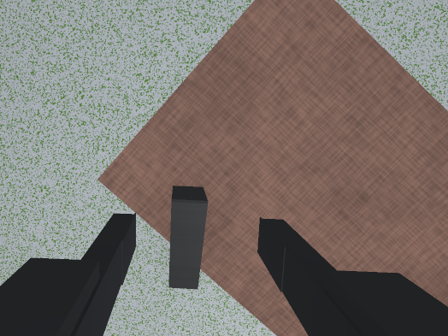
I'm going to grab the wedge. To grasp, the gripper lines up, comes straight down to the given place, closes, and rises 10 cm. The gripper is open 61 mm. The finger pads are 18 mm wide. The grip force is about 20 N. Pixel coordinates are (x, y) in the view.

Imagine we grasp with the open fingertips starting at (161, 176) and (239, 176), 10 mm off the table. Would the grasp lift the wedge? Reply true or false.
false
